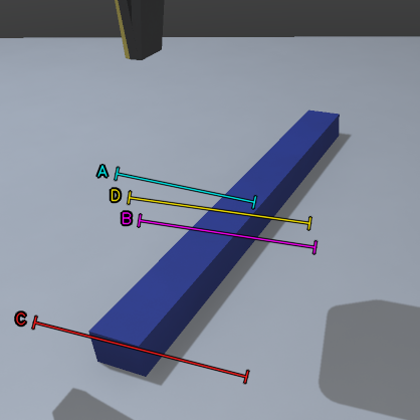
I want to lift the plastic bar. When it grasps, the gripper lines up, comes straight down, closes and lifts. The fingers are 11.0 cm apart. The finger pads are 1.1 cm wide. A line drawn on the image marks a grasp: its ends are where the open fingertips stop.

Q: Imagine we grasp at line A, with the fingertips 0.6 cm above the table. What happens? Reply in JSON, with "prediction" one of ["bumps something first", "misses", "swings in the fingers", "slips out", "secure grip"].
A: {"prediction": "bumps something first"}
